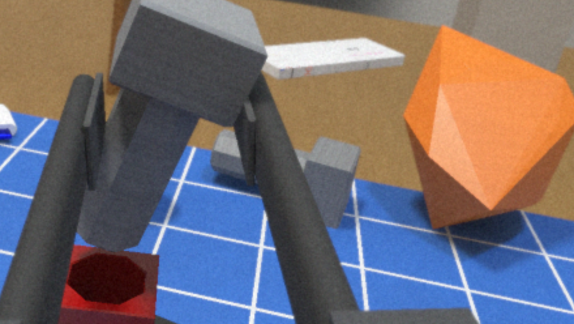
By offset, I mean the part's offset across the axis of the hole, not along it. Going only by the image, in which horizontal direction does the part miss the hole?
Leftward
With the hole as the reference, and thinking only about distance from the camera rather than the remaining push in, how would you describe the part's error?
Further from the camera than the target
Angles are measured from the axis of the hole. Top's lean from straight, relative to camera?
2° toward the camera.
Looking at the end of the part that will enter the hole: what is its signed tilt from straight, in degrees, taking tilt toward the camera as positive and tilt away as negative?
-2°
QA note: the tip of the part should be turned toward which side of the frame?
Right
